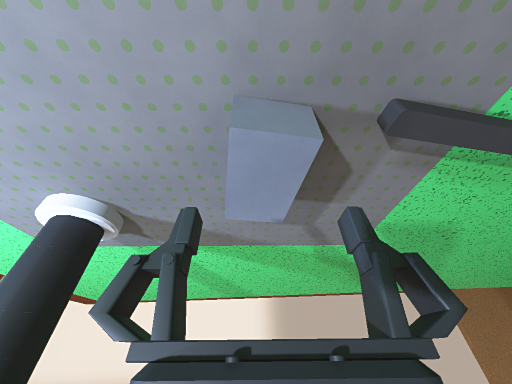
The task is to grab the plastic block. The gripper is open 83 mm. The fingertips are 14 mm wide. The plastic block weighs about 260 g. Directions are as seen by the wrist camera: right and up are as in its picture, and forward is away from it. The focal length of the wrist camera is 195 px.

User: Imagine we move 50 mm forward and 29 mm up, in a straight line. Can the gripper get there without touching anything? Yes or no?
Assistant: Yes

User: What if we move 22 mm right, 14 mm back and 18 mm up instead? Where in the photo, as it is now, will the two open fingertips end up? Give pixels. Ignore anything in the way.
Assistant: [235, 184] and [396, 183]

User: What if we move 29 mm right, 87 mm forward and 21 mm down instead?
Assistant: [252, 225] and [332, 225]

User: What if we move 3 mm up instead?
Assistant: [200, 209] and [341, 209]

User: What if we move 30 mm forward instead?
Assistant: [212, 210] and [323, 209]

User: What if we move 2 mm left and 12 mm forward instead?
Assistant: [202, 212] and [330, 212]

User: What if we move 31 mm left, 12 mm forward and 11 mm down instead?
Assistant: [157, 229] and [285, 228]

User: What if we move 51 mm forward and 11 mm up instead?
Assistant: [217, 194] and [315, 194]

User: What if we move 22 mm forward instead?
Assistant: [209, 211] and [327, 210]
